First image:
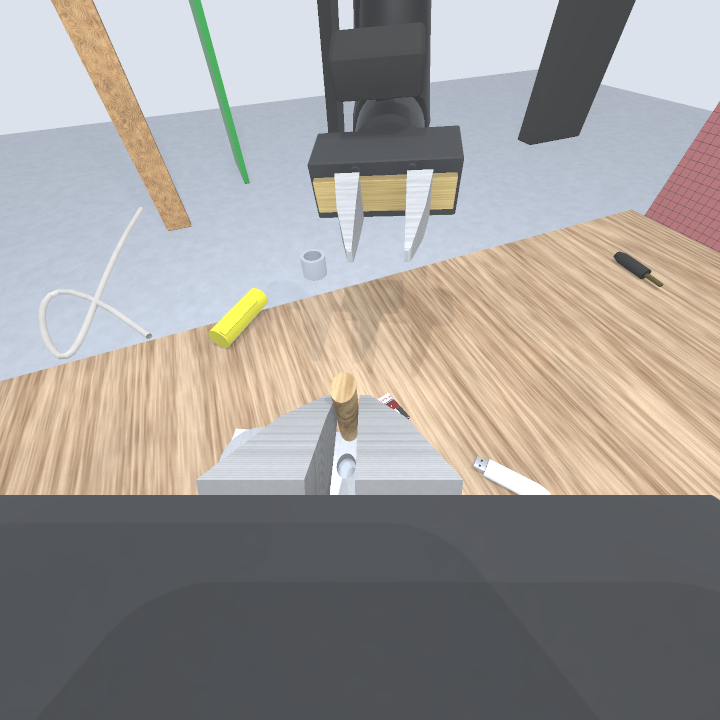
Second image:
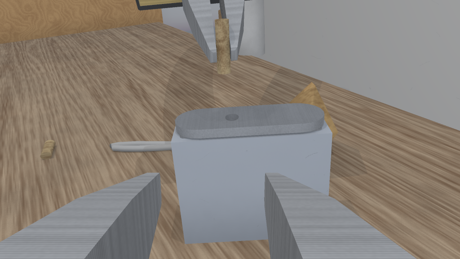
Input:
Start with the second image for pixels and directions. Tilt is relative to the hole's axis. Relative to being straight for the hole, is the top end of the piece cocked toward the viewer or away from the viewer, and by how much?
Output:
Away from the viewer, 4°
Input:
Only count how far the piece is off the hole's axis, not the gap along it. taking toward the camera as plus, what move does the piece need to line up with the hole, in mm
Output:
-3 mm
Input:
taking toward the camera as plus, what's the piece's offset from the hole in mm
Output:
+3 mm
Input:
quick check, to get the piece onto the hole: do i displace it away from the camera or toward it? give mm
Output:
away from the camera, 3 mm
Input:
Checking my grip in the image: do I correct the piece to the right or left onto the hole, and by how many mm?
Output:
Right, 3 mm
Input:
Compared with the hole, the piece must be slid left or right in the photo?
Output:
Right
